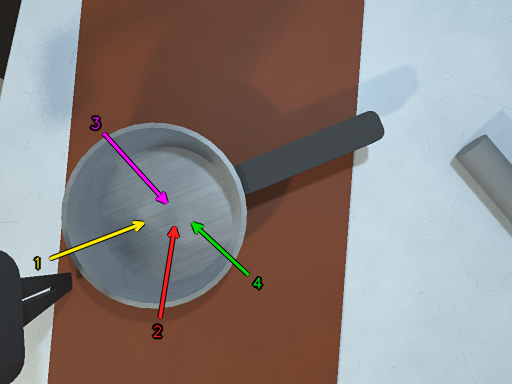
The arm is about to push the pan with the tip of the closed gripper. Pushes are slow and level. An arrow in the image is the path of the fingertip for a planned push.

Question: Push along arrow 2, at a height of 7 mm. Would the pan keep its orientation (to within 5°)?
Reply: Yes.

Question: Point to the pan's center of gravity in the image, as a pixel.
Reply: (173, 209)
